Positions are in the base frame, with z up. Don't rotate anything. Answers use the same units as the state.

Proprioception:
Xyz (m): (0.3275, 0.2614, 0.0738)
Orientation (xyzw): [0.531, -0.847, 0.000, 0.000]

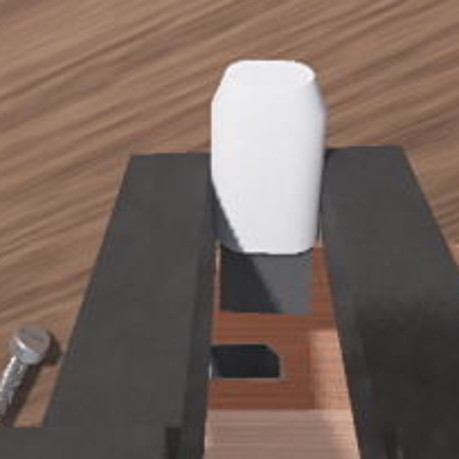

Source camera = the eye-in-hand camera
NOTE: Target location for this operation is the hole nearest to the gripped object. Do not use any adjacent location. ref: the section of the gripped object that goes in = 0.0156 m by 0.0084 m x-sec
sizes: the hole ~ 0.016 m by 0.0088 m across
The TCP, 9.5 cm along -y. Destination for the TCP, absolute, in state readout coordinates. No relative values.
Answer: (0.3275, 0.1664, 0.0738)
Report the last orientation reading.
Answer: [0.531, -0.847, 0.000, 0.000]
